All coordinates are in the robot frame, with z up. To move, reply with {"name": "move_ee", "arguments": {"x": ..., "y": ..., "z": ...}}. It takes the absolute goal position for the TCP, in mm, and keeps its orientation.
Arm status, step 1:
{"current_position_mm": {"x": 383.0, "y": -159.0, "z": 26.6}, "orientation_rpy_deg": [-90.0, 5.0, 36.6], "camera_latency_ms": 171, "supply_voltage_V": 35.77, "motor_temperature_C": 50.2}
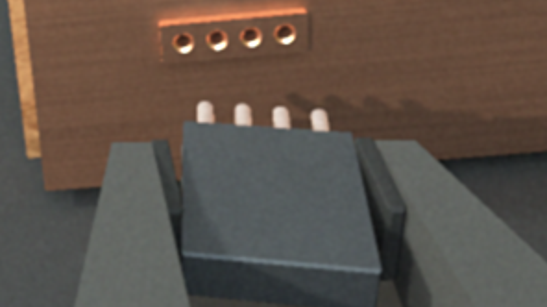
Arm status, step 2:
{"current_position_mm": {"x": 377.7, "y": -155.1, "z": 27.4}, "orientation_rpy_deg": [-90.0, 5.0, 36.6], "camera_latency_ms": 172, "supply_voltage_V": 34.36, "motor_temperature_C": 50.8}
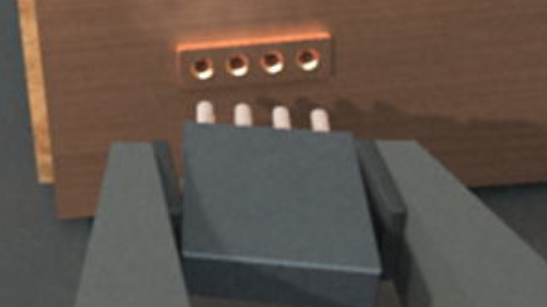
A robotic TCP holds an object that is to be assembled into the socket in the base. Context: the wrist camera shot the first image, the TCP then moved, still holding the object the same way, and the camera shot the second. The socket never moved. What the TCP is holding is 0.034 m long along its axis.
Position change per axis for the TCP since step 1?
{"x": -5.3, "y": 3.9, "z": 0.8}
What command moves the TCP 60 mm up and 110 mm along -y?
{"name": "move_ee", "arguments": {"x": 377.7, "y": -265.1, "z": 87.4}}
